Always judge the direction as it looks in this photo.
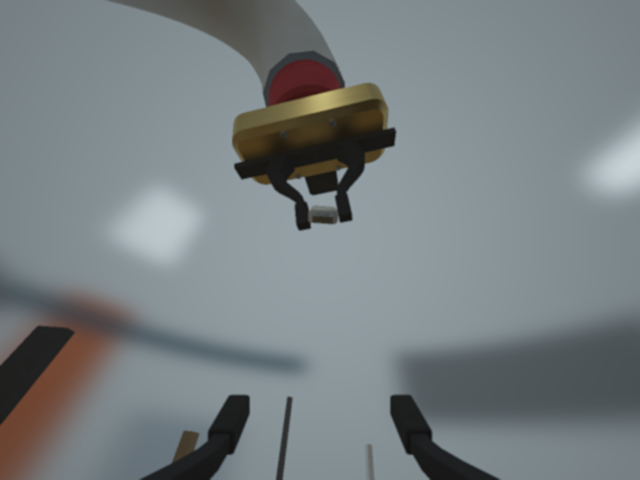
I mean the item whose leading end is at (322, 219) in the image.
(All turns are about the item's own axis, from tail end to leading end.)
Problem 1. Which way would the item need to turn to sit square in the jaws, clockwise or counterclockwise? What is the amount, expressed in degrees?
Counterclockwise, 15.6 deg

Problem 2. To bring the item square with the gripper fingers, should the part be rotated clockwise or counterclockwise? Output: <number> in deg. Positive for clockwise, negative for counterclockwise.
-15.6
